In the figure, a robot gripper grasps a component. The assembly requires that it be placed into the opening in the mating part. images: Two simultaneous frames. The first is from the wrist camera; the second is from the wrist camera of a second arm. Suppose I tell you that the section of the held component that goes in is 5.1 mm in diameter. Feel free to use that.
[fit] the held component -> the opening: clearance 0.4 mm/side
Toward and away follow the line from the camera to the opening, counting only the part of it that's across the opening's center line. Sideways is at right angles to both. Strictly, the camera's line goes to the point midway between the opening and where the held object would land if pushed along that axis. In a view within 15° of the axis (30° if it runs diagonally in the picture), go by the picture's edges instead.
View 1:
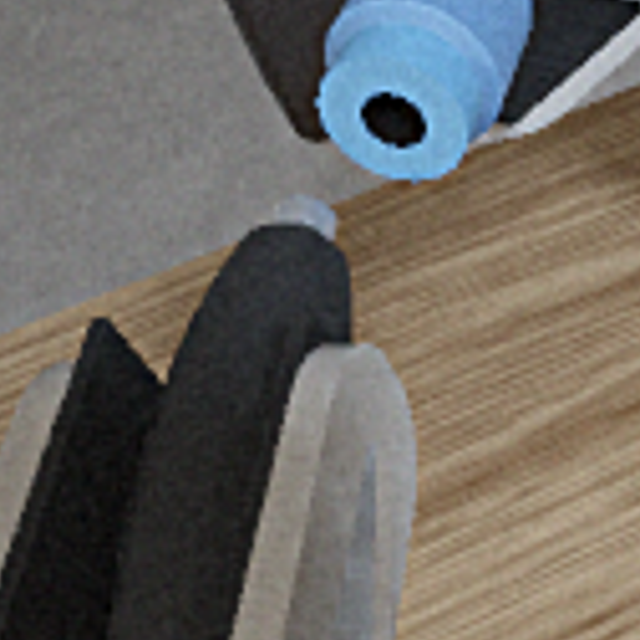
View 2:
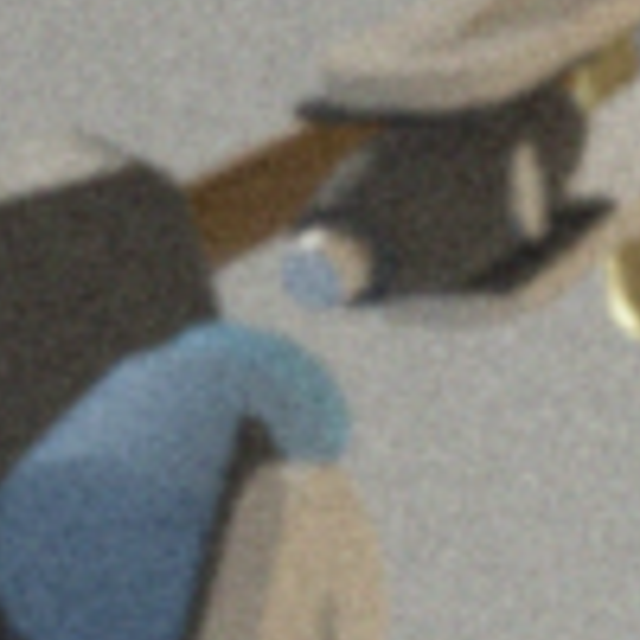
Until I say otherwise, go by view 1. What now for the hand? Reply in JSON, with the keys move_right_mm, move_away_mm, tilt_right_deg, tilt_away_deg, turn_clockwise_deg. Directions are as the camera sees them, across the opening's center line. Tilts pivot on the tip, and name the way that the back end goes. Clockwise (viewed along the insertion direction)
{"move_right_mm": 3.0, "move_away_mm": -4.2, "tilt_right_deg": -9, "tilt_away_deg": -7, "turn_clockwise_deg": 0}
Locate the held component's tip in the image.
(306, 214)
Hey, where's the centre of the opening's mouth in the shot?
(394, 120)
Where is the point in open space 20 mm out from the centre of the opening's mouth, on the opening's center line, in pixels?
(329, 257)
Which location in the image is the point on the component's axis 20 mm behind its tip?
(258, 403)
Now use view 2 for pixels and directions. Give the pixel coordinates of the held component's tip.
(311, 279)
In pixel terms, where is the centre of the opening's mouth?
(253, 411)
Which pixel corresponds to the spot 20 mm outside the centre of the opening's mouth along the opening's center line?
(338, 300)
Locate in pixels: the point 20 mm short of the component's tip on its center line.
(430, 201)
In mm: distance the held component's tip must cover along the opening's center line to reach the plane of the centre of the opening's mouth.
12 mm
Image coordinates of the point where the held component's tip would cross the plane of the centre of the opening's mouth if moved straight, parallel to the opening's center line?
(256, 345)
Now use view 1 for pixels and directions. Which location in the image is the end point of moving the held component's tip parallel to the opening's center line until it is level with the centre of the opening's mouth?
(346, 136)
